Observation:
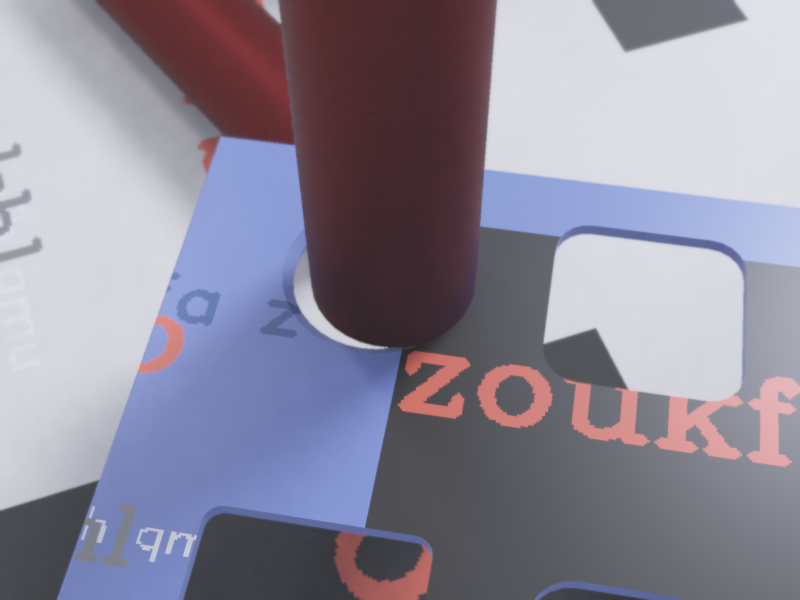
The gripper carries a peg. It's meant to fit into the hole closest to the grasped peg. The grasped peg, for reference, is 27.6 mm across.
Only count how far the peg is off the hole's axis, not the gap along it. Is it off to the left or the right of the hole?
right

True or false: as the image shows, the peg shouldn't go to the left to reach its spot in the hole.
False

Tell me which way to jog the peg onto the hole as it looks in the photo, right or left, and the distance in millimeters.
Left, 3 millimeters

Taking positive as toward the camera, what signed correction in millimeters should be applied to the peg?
-2 mm

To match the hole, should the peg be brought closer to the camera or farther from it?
Farther
